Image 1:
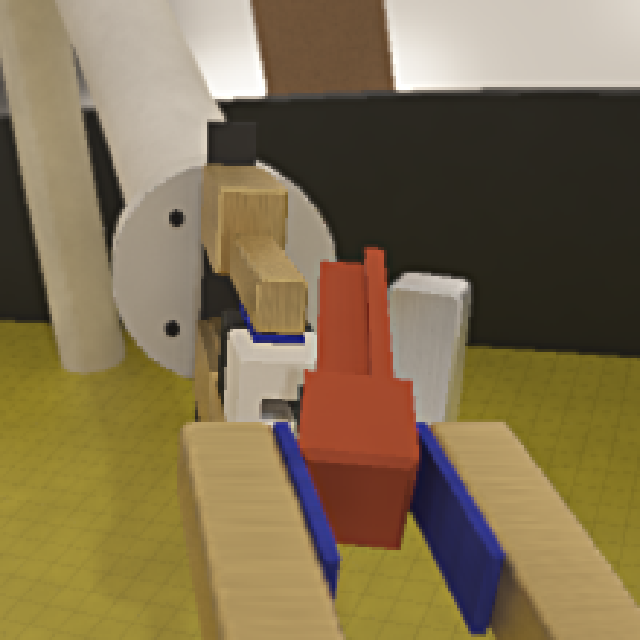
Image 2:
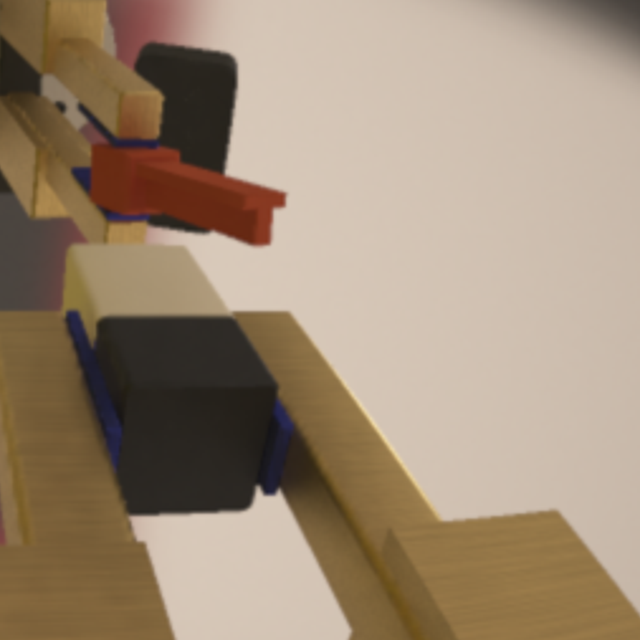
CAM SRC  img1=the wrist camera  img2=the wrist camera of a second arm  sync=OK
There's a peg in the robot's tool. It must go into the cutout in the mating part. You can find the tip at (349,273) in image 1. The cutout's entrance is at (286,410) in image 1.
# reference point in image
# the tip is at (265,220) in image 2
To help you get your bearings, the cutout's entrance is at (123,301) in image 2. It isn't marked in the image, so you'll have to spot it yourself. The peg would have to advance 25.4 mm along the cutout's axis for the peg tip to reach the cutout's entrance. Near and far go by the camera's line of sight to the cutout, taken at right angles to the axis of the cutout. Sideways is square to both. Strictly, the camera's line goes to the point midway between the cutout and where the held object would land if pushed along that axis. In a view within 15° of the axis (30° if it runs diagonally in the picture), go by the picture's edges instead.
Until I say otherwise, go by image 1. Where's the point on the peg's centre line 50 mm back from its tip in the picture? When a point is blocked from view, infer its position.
(352,452)
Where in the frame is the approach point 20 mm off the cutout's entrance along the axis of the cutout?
(302,447)
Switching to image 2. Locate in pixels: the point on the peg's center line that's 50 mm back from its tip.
(136,178)
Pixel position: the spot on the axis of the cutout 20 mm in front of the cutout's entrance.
(100,252)
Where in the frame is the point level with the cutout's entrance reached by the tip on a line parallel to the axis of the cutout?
(316,276)
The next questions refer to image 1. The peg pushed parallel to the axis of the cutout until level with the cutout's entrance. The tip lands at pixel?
(322,245)
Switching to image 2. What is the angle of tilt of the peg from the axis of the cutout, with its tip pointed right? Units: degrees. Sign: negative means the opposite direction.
17.8
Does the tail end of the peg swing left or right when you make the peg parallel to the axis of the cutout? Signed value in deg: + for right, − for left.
17.8
